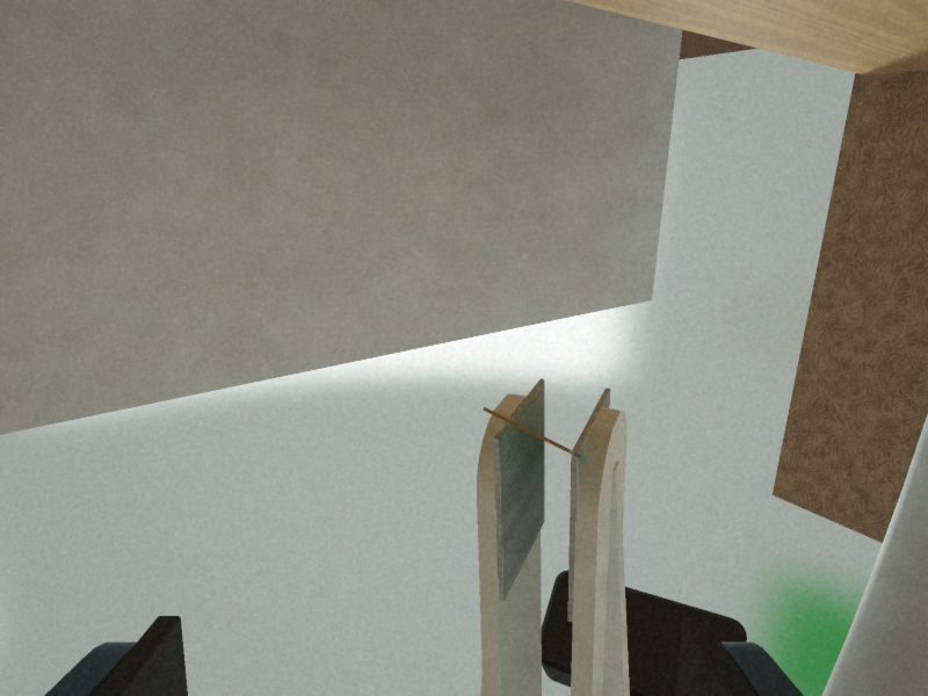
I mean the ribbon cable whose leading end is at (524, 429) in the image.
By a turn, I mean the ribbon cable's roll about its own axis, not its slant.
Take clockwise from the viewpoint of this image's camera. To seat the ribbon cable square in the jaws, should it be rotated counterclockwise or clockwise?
counterclockwise
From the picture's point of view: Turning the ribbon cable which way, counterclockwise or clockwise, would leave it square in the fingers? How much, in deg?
16° counterclockwise
